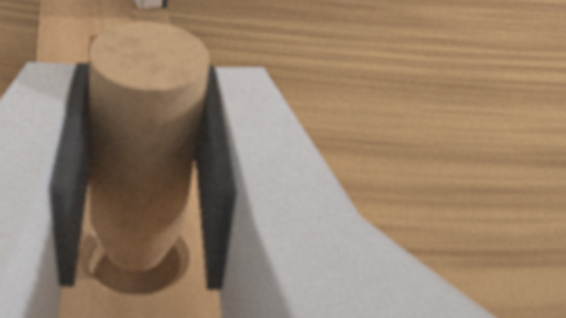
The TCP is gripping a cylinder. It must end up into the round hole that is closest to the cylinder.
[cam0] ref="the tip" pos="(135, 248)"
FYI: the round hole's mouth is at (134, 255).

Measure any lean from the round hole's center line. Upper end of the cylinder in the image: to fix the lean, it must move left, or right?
left
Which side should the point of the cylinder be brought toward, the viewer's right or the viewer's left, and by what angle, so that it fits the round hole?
The viewer's right, 1.9°
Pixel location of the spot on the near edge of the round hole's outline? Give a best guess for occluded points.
(134, 289)
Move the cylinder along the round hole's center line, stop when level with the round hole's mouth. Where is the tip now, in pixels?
(134, 255)
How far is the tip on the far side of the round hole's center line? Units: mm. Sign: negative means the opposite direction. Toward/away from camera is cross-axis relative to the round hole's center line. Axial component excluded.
-0.1
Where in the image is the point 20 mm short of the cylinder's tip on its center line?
(141, 159)
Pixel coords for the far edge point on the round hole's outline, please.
(135, 224)
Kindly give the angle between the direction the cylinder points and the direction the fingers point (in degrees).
84.5
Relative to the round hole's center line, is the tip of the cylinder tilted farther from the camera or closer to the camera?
farther
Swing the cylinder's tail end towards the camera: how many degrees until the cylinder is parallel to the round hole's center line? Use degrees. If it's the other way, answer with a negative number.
-6.1
